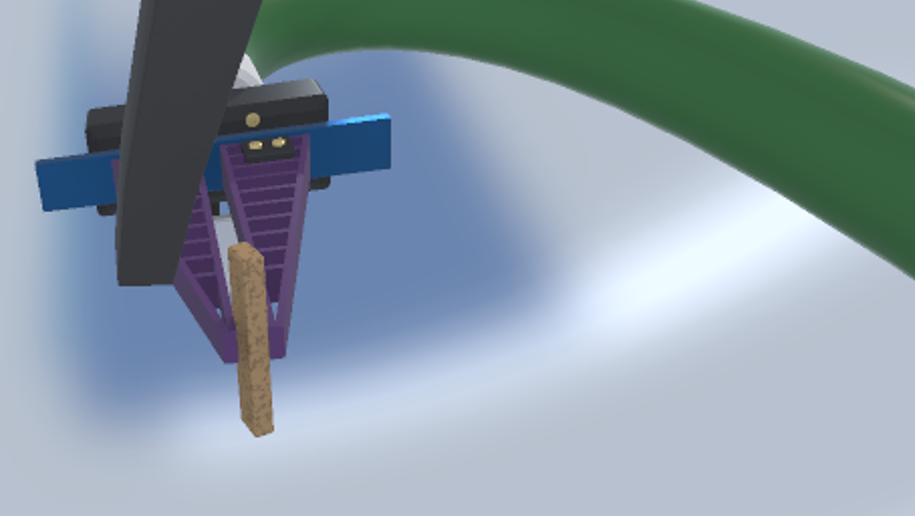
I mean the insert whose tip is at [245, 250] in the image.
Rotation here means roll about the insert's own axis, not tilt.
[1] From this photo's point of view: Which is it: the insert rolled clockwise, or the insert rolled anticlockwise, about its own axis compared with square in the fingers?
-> Anticlockwise
